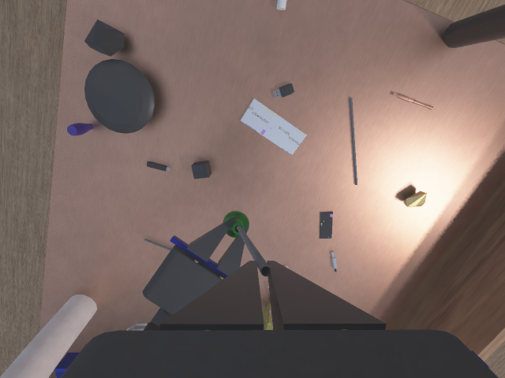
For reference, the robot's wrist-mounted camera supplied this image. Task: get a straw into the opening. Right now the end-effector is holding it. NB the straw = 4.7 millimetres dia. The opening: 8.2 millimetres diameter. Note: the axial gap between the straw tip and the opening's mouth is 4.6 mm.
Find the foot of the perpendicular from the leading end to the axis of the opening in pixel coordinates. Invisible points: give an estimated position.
(239, 229)

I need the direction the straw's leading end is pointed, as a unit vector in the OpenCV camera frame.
[-0.12, 0.03, 0.99]

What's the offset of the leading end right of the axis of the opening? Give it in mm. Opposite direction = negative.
0.0

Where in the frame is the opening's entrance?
(238, 228)

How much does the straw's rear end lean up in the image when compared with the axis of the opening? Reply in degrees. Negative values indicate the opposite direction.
0

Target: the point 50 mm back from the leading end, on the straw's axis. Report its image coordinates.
(243, 234)

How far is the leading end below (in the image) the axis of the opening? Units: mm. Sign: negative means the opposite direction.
-1.5

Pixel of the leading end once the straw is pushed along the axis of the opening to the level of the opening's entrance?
(238, 227)

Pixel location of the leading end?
(239, 227)
